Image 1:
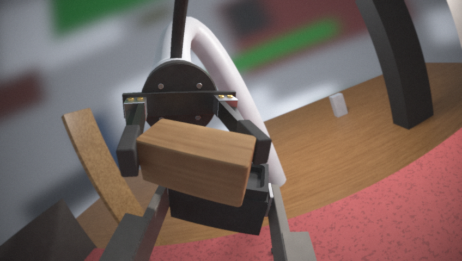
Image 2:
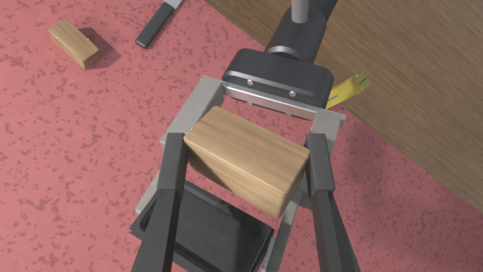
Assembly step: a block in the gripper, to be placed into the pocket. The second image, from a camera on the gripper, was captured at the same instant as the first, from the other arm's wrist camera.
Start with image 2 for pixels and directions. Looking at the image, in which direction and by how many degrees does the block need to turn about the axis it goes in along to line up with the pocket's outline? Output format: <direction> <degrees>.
counterclockwise 3
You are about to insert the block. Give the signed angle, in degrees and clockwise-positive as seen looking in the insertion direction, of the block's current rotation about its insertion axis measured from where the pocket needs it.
+3°
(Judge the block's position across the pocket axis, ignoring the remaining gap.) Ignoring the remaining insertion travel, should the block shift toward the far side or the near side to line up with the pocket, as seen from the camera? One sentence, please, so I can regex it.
It should shift toward the near side.
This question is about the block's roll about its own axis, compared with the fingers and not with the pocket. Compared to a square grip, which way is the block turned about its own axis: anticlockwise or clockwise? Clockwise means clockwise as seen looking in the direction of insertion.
Clockwise
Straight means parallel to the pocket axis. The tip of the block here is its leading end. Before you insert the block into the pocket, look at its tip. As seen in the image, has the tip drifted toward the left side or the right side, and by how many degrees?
The left side, 5 degrees
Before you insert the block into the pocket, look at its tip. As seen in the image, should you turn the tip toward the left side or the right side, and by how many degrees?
The right side, 5 degrees
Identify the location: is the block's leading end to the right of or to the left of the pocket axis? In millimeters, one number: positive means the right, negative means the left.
30.7
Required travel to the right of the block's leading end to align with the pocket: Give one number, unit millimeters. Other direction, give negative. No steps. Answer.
-30.7
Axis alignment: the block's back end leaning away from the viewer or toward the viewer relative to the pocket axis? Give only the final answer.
Away
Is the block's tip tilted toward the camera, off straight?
Yes.
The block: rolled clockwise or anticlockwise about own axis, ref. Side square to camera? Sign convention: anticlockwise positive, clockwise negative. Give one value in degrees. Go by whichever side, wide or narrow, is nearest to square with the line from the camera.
-30
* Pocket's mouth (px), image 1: [223, 169]
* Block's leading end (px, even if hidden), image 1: [196, 178]
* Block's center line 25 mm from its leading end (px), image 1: [196, 138]
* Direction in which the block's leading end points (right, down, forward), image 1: [-0.09, 0.88, 0.47]
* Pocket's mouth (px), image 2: [199, 227]
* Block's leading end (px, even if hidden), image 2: [245, 173]
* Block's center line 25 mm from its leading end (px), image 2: [246, 144]
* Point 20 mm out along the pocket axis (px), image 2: [192, 216]
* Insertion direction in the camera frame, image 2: [0.04, 0.53, 0.85]
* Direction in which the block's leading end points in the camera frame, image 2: [-0.01, 0.64, 0.77]
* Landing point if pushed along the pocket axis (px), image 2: [245, 181]
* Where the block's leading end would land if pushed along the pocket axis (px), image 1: [196, 194]
